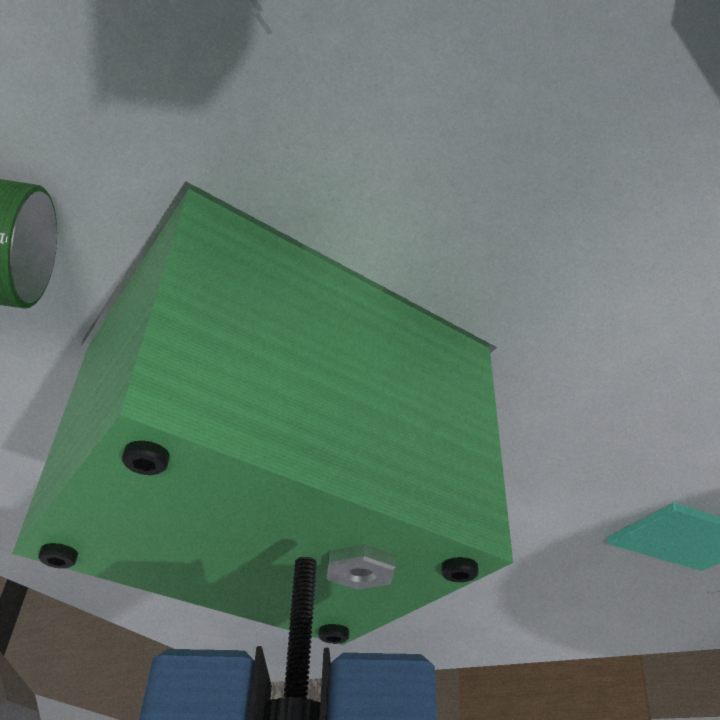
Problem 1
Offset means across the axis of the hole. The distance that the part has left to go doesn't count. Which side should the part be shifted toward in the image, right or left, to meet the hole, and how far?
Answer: Right, 7.7 mm
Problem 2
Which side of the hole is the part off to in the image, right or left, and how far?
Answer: Left, 7.7 mm
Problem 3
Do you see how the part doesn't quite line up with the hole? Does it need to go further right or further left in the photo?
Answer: It needs to go further right.
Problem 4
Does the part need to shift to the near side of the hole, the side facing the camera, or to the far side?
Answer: far
